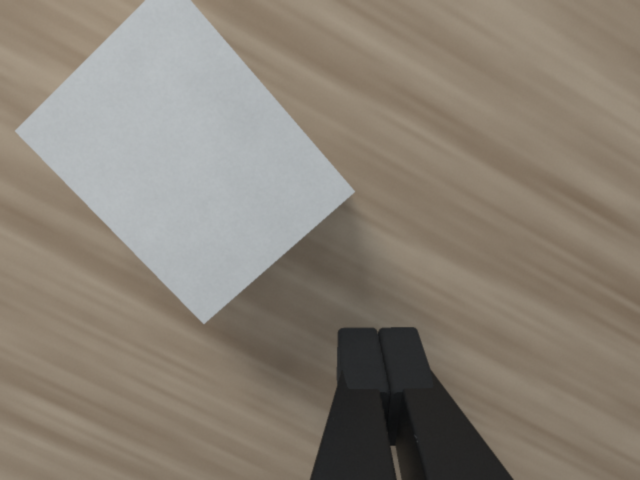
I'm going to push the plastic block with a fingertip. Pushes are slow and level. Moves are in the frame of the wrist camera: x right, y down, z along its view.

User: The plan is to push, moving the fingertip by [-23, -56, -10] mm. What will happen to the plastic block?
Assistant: It slides, and turns counterclockwise by about 35° (seen from above).

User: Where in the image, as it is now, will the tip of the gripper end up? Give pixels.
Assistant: [287, 135]

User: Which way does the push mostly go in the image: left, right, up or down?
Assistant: up

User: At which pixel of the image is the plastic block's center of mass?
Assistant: [207, 163]

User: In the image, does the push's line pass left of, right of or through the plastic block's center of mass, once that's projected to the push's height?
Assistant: Right of it
